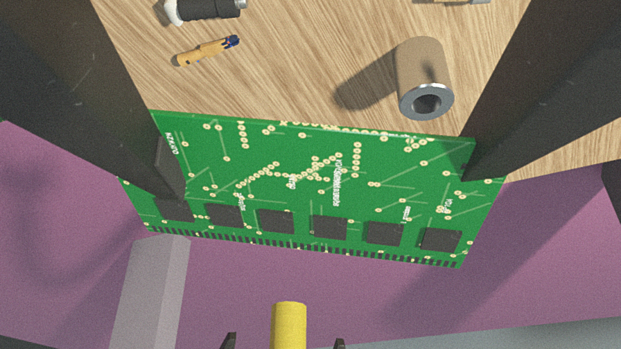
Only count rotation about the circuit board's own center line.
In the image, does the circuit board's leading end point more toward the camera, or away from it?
away
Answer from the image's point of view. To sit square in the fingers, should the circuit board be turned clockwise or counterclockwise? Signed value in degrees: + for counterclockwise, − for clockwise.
8.5
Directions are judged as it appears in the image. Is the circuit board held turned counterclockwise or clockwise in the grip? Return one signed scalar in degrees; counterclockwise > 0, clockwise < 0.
-8.5
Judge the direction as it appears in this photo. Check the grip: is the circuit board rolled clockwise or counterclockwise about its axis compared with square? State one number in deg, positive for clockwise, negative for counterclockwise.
8.5
